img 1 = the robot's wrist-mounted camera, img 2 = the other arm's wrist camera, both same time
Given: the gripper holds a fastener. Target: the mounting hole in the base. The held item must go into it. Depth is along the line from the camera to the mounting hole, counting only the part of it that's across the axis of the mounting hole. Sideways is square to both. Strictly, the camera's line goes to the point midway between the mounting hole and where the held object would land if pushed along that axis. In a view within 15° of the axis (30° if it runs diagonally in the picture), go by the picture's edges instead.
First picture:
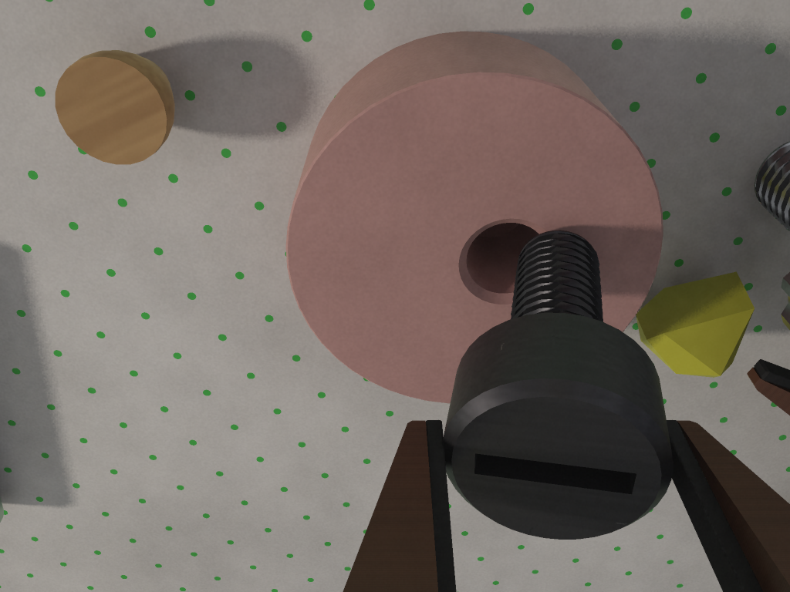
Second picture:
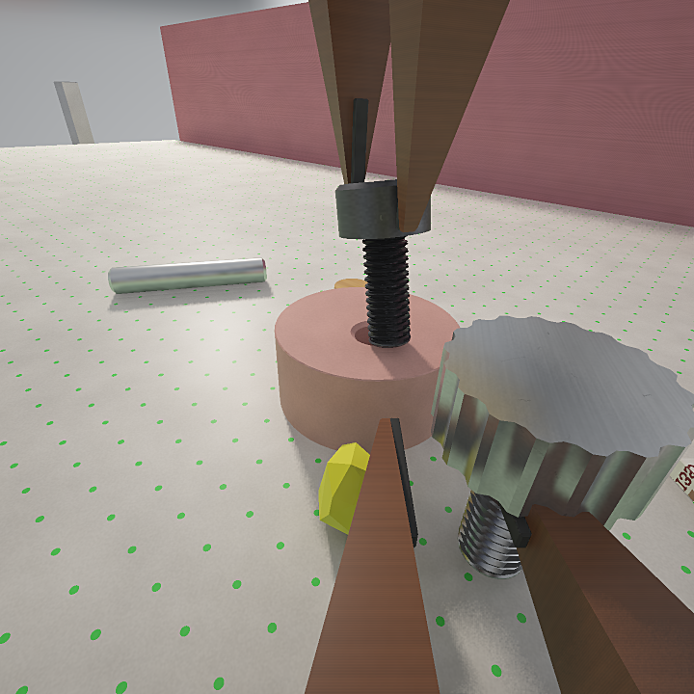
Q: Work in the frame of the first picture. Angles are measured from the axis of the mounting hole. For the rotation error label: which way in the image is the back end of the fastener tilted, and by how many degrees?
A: Left, 12°
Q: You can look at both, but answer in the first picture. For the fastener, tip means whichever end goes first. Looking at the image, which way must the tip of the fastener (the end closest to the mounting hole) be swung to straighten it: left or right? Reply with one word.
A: left
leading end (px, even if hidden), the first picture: (557, 263)
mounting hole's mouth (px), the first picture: (508, 263)
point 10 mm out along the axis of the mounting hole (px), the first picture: (515, 289)
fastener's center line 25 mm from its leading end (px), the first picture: (555, 339)
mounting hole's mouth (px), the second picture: (375, 332)
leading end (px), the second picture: (389, 340)
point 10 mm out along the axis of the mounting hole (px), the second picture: (377, 309)
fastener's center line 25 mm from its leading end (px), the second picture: (386, 273)
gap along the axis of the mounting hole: 1.6 mm
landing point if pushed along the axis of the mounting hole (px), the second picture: (389, 344)
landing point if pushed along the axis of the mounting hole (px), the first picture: (555, 259)
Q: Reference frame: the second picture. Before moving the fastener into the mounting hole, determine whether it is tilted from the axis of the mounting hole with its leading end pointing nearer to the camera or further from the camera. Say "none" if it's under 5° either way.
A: nearer
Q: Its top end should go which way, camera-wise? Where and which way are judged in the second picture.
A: Toward the camera.
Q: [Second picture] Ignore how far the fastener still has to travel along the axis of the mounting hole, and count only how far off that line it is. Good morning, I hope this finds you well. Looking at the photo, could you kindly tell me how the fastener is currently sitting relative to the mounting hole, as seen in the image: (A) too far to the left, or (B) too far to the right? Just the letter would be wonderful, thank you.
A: B
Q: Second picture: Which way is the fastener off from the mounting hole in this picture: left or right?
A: right
